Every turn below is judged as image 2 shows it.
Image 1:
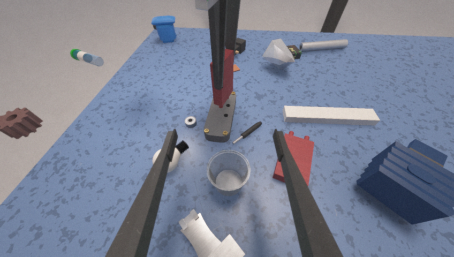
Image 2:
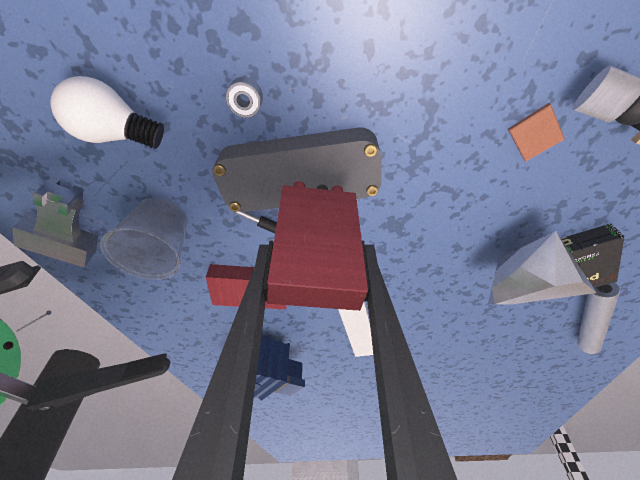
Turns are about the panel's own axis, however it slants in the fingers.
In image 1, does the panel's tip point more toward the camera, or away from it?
away
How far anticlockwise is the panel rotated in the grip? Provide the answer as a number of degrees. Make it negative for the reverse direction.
-7.2
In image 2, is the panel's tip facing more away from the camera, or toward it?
away
